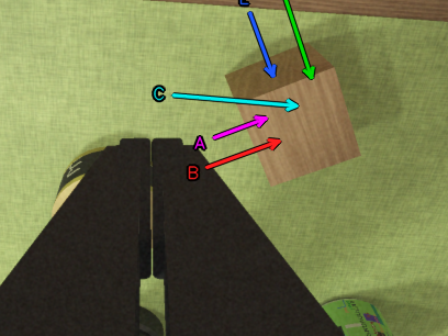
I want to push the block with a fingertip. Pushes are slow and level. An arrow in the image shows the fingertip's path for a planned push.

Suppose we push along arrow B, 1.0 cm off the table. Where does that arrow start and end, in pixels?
From [206, 167] to [278, 141]

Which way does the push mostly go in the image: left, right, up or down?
right

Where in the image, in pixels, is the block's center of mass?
[289, 113]

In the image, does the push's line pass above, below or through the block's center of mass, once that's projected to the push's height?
Below it

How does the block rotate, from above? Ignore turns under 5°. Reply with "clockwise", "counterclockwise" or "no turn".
counterclockwise
